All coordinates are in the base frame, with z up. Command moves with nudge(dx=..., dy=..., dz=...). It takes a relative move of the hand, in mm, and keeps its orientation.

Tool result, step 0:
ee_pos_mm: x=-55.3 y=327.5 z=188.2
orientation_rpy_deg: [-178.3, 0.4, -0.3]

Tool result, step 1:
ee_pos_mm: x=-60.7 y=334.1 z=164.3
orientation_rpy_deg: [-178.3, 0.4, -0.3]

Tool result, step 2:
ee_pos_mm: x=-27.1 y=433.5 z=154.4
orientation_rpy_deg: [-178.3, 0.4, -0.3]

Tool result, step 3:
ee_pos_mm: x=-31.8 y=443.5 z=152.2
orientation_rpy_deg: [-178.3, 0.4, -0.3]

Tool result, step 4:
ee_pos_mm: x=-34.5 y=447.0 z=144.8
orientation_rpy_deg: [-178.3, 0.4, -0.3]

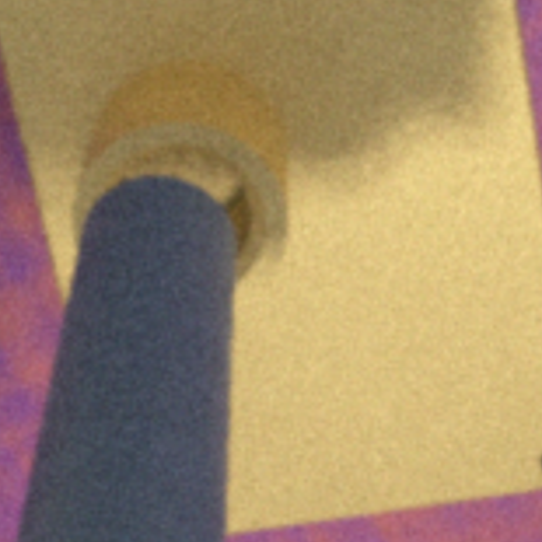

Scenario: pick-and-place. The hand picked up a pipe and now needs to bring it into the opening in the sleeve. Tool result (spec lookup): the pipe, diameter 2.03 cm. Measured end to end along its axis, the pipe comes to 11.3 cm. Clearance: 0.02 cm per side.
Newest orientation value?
[-178.3, 0.4, -0.3]

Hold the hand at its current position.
nudge(dx=0.0, dy=0.0, dz=0.0)

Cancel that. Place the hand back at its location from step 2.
nudge(dx=7.4, dy=-13.5, dz=9.6)
